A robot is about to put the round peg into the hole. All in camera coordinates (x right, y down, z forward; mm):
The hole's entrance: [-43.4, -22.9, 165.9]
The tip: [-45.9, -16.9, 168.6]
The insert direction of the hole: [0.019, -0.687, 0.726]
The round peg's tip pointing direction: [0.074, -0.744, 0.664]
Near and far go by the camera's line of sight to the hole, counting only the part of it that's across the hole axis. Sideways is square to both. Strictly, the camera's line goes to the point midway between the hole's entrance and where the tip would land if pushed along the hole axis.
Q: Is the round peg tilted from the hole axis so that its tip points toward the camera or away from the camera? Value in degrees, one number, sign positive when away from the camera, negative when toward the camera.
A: -6
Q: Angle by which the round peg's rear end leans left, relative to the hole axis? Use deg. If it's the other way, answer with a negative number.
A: 1
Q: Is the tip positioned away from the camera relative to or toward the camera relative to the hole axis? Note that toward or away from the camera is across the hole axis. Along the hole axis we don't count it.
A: away
